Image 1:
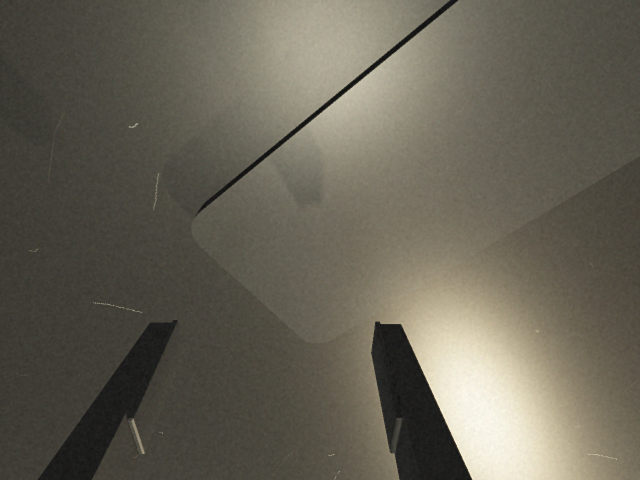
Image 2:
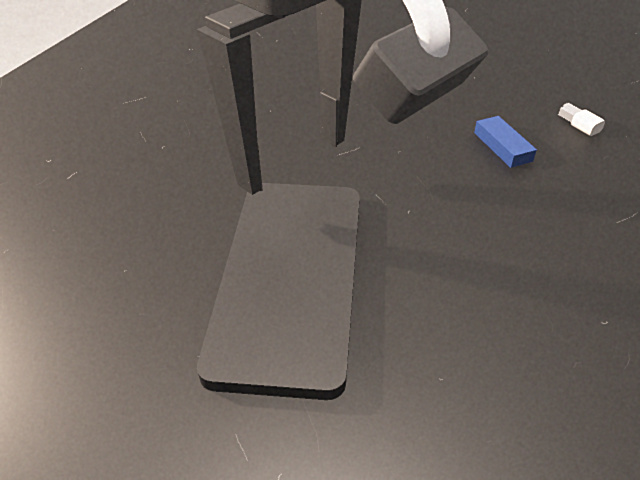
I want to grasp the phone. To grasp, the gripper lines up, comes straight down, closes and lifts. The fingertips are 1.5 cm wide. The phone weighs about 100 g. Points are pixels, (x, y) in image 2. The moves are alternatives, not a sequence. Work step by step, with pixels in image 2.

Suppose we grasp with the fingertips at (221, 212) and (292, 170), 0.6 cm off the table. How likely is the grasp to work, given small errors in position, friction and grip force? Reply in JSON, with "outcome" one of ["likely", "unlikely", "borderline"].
Way in: clear.
The fingers overlap it by 0.4 cm from their tips.
They meet a corner or a slope.
That's too steep for friction to hold.
Answer: {"outcome": "unlikely"}

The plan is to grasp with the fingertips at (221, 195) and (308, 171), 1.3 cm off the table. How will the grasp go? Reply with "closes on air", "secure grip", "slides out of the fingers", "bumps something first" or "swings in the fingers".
Way in: clear.
Between the pads: nothing. They close 0.3 cm short of it.
Answer: closes on air
